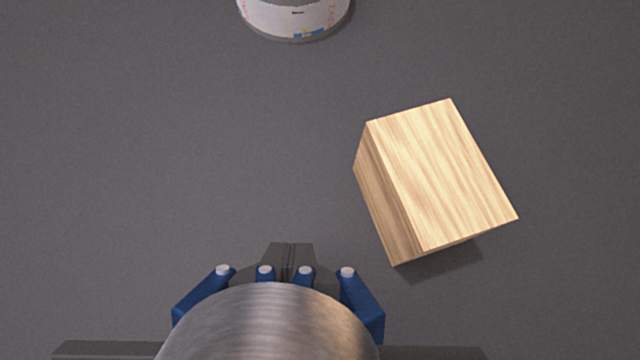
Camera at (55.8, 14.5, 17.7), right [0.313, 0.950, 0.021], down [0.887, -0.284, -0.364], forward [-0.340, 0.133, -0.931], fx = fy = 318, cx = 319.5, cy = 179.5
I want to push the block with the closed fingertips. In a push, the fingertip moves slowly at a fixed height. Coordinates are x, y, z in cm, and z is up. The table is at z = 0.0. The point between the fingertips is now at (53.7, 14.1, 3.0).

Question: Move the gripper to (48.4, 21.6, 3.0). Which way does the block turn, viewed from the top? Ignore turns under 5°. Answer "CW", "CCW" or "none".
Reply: CW

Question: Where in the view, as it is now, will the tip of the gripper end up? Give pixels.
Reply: (396, 119)

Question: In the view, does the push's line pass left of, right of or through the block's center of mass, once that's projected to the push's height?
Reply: Left of it
